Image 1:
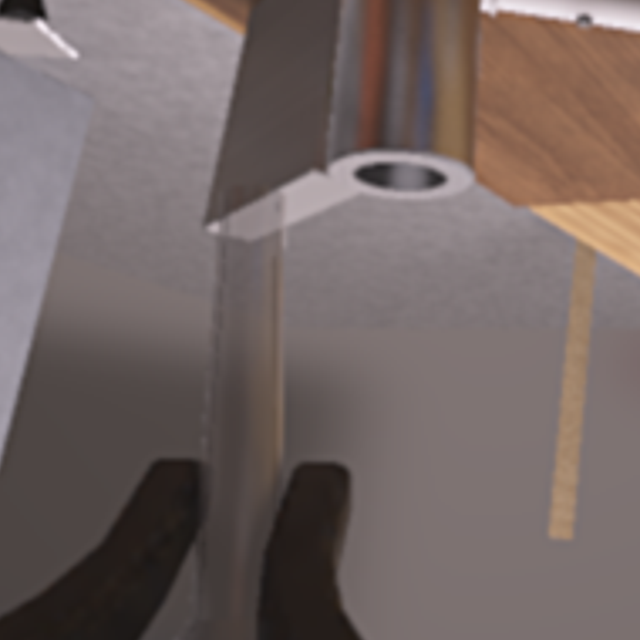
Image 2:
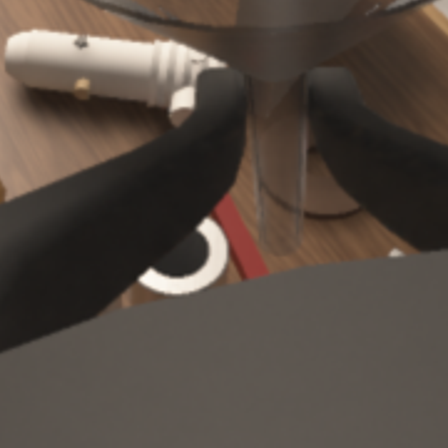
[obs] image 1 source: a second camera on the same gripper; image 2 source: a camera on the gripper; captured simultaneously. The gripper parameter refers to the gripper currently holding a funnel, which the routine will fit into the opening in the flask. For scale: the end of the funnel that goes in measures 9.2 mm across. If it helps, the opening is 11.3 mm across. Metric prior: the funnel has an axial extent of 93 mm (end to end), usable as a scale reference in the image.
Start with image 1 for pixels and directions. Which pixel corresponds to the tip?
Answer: (252, 195)
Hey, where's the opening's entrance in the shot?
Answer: (400, 177)
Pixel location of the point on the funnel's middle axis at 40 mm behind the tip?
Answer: (238, 553)
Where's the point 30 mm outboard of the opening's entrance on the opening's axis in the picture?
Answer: (381, 436)
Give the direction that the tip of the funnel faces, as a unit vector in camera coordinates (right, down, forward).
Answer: [-0.04, -0.93, 0.37]
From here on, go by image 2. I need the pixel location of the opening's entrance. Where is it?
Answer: (177, 250)
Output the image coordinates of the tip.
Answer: (280, 237)
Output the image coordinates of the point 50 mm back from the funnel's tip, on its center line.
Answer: (274, 34)
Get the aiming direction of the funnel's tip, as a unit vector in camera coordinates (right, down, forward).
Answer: [0.09, 0.70, 0.71]
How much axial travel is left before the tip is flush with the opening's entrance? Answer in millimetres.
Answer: 2.8 mm
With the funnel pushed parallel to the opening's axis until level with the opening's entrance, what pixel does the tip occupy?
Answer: (279, 246)
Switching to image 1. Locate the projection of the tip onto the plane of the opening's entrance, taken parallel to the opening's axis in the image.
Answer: (255, 172)
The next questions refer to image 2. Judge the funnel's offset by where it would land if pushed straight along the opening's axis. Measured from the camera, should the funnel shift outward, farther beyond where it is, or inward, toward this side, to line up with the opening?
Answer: Inward
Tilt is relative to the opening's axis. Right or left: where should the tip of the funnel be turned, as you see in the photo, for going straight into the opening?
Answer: left
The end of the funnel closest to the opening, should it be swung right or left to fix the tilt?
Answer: It should be swung left.
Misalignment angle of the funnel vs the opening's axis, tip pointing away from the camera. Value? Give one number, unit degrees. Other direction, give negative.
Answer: 3
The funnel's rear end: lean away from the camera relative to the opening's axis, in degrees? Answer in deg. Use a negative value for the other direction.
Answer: -3
